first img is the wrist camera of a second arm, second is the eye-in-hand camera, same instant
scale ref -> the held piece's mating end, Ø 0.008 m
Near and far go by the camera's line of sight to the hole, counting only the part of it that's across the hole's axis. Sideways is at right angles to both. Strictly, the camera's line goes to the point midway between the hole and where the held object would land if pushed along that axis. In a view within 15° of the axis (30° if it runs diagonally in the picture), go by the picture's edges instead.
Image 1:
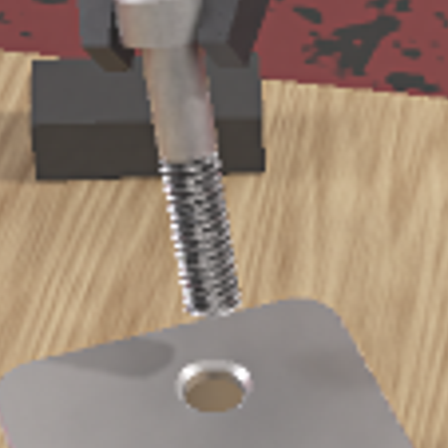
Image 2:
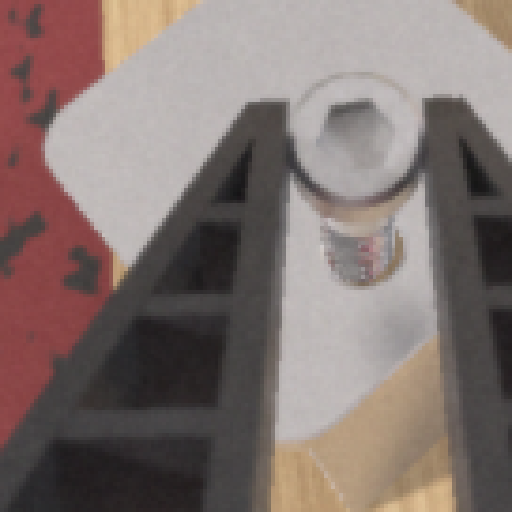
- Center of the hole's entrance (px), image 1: [213, 385]
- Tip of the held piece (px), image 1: [213, 307]
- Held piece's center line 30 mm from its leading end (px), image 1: [177, 83]
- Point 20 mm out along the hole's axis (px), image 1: [208, 271]
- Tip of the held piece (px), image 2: [358, 247]
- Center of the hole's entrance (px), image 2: [364, 246]
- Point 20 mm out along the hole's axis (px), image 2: [321, 157]
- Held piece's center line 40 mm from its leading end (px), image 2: [356, 143]
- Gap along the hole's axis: 9.4 mm
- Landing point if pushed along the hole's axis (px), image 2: [377, 286]
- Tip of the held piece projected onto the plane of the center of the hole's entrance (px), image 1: [216, 359]
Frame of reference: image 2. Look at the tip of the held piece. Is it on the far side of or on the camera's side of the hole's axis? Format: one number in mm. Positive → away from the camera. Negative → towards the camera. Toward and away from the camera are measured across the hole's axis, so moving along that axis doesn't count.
-5.3
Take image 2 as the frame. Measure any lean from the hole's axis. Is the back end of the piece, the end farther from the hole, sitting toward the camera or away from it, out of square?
Toward the camera
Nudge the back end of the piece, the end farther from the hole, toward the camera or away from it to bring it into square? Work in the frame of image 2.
Away from it
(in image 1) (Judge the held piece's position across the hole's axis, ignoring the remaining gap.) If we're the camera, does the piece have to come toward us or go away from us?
toward us
